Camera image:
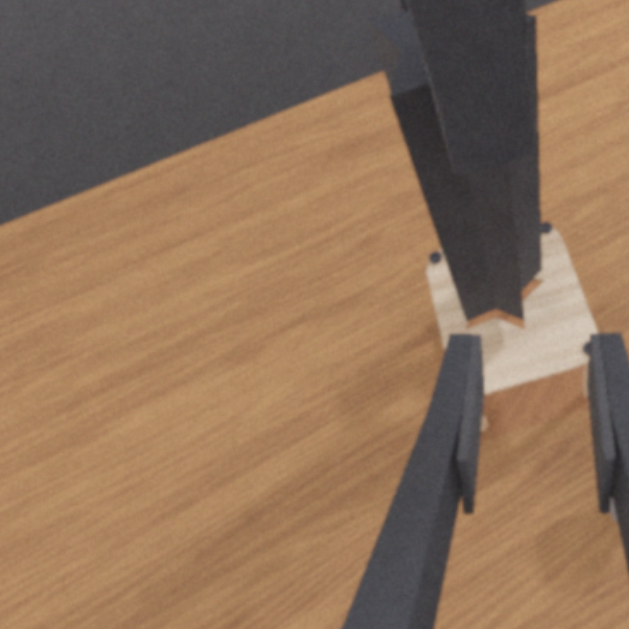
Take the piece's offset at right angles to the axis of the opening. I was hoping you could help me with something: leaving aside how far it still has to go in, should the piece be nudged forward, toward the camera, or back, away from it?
back
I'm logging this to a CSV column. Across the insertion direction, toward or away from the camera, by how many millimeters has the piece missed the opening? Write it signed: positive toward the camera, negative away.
2.6
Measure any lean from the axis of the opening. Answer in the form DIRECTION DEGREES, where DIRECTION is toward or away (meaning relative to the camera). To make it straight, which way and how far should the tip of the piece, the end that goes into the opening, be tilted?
toward 6.3
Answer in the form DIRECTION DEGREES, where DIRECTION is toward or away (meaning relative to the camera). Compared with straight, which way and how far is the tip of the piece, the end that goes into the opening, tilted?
away 6.3
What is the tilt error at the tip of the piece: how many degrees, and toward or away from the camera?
6.3° away from the camera
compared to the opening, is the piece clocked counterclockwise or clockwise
counterclockwise
